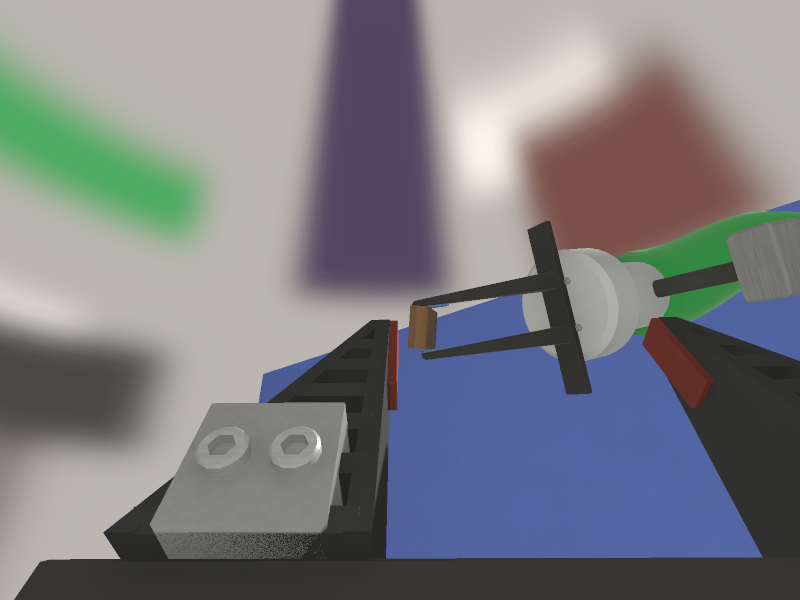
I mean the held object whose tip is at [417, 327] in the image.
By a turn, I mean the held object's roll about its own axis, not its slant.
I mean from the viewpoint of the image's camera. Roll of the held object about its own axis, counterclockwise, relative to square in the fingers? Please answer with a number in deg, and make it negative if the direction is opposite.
-15
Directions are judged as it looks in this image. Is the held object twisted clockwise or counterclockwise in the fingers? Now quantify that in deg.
15 degrees clockwise
